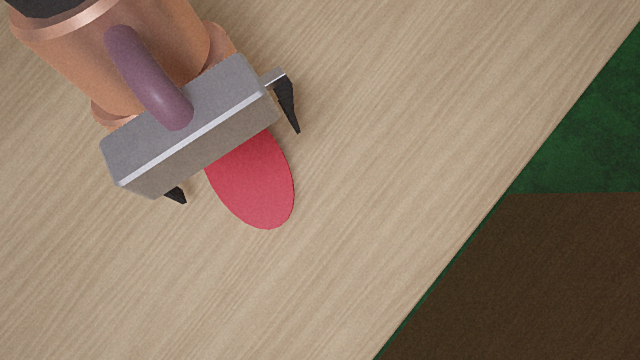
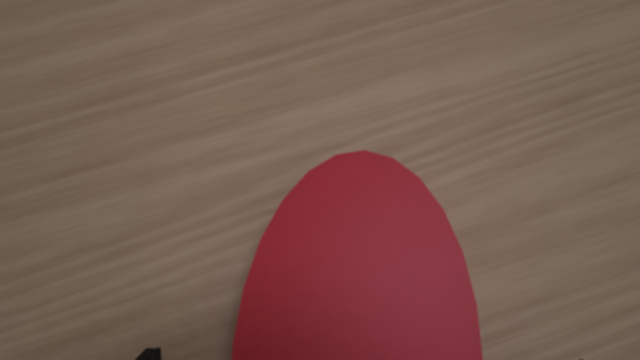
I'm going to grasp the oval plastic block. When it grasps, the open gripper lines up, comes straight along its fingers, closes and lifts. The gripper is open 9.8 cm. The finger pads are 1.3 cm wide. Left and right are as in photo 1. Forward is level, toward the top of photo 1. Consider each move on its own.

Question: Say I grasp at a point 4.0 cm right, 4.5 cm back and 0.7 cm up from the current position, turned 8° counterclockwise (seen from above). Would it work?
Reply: No.

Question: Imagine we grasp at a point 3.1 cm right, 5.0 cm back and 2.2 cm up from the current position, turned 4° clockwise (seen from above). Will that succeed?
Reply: No

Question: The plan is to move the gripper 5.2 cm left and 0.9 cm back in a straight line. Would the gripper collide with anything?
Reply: Yes

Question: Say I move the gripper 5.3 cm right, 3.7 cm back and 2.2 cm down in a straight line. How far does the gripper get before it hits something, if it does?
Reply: About 3.0 cm
